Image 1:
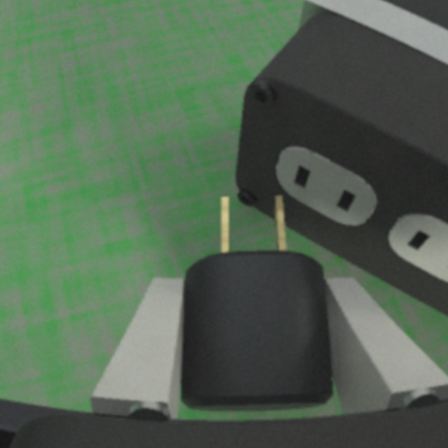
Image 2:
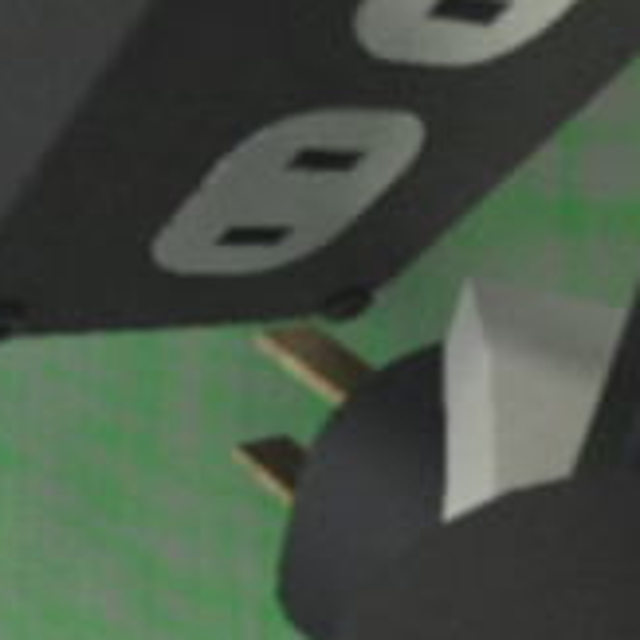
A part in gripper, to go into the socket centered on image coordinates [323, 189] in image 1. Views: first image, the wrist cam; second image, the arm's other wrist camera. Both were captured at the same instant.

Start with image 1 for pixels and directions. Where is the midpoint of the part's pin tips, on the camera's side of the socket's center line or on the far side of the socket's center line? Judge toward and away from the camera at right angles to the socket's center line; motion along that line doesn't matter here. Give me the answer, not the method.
Far side
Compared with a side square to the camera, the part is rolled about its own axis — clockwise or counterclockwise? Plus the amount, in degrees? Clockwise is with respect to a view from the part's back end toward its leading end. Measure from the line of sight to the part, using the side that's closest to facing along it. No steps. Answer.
Clockwise, 2°
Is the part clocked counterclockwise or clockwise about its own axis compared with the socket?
Counterclockwise
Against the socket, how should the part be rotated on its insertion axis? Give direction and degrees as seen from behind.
Clockwise 4°
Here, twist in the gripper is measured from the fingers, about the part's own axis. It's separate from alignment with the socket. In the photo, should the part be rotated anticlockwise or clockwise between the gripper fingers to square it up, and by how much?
It should be rotated 4° clockwise between the fingers.
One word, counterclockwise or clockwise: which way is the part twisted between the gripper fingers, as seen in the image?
counterclockwise
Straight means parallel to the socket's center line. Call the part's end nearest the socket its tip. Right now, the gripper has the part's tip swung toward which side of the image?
Left
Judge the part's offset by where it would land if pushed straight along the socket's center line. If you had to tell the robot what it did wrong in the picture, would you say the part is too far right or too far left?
I'd say it's too far left.
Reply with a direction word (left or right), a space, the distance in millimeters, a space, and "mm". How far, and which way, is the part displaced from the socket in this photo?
left 13.0 mm
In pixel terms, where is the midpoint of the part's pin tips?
(251, 201)
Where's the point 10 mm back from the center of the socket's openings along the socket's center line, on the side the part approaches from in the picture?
(305, 218)
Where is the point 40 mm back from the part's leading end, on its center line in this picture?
(256, 368)
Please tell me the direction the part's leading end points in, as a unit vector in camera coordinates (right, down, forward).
[0.02, -0.79, 0.61]
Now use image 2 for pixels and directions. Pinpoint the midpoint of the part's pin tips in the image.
(268, 388)
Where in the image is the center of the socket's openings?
(289, 199)
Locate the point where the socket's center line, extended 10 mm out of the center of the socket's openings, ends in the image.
(328, 291)
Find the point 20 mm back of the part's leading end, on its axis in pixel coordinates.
(407, 498)
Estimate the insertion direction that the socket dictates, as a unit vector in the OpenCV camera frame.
[-0.38, -0.78, 0.50]
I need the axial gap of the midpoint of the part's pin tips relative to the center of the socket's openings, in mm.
13.2 mm
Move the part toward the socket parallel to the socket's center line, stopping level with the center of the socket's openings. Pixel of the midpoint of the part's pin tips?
(222, 273)
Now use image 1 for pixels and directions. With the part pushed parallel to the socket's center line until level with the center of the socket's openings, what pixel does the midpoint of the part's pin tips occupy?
(278, 165)
